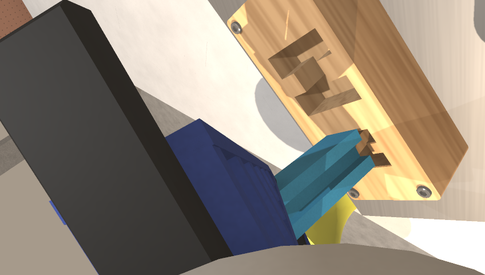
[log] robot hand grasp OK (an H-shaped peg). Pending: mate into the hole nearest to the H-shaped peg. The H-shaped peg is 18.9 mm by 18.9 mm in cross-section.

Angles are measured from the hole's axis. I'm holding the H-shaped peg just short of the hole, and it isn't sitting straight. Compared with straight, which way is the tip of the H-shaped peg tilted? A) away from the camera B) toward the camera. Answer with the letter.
A

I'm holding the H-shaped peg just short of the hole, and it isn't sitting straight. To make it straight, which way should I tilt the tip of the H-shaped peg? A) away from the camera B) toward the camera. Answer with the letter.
B

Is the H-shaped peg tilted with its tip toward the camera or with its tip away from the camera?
It's tilted 5° with its tip away from the camera.

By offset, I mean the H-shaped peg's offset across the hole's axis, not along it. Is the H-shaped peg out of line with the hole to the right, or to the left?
left

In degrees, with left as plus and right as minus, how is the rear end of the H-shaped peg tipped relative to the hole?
+8°

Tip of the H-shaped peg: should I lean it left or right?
Left.

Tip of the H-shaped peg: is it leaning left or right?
Right.
